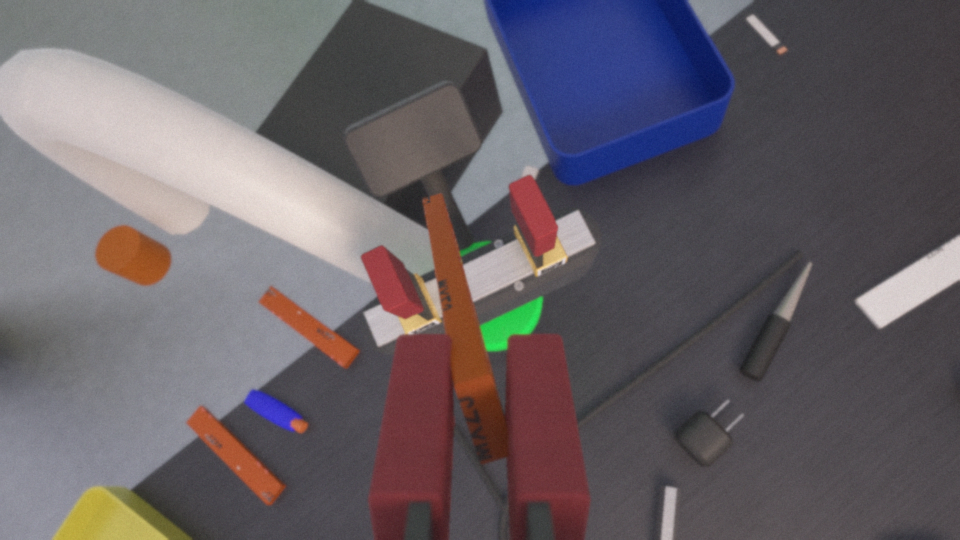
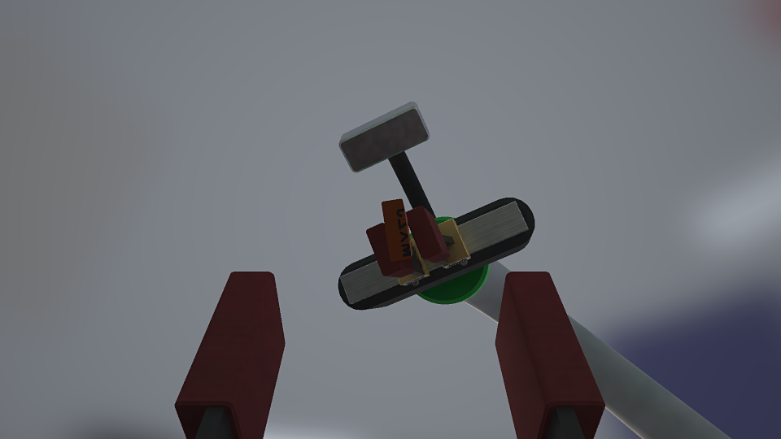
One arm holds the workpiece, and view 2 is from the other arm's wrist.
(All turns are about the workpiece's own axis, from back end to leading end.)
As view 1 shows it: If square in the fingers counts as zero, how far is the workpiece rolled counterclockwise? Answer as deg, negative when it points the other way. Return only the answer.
14.7
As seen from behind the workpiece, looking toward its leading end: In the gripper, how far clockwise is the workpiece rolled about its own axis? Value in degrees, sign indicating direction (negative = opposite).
-14.7
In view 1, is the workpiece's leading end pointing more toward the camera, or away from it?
Away
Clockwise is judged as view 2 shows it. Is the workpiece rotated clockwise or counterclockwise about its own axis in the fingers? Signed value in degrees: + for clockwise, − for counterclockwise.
14.7
